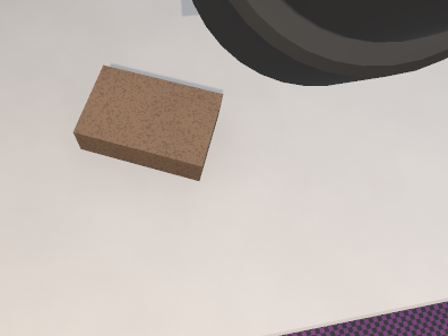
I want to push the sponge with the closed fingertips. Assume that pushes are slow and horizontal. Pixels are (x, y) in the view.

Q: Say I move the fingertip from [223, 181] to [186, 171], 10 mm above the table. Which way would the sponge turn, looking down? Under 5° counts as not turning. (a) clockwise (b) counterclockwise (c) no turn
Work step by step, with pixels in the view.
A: In the view, it goes mostly left.
The center of mass is at [150, 122].
The push's line passes below the center of mass.
Pushing left, below the center of mass, turns it clockwise.
Answer: a
